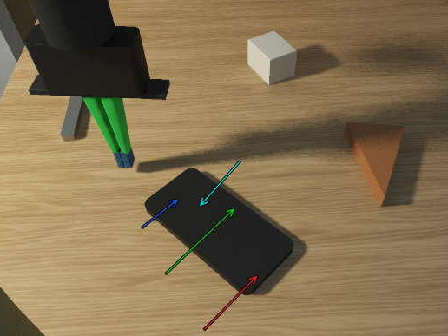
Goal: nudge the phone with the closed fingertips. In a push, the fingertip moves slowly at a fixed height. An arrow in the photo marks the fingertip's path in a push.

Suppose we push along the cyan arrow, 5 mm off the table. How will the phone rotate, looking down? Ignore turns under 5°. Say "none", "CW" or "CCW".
CCW
